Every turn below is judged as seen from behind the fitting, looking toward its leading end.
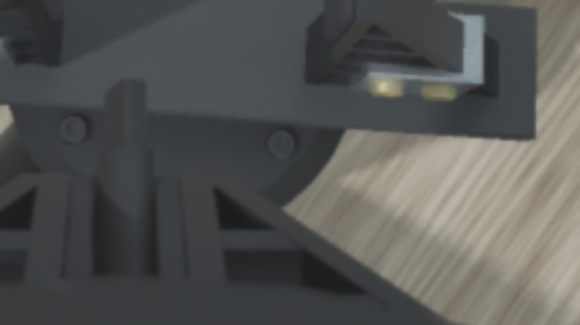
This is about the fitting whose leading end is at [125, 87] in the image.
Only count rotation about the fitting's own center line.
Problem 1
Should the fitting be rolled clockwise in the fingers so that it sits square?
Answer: No
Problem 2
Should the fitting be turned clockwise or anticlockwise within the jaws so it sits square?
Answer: Anticlockwise
